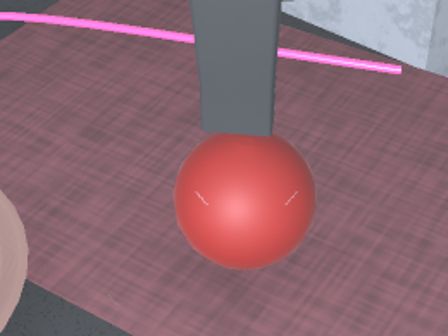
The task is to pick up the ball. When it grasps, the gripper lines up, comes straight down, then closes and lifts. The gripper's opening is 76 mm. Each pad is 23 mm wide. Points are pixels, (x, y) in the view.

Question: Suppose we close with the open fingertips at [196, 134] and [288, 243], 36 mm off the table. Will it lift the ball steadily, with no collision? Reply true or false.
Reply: true
